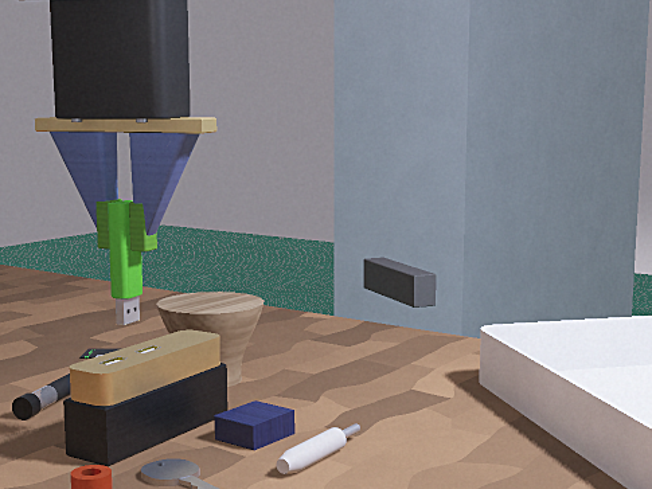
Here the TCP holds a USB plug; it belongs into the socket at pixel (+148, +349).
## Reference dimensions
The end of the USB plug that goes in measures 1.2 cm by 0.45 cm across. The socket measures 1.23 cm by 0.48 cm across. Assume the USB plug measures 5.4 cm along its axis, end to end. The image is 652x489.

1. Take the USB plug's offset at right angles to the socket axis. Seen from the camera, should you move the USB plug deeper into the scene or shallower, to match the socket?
Deeper
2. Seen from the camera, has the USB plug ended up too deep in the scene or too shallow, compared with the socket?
Too shallow
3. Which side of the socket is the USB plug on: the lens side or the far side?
the lens side
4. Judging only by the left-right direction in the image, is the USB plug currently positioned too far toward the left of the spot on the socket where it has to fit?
Yes
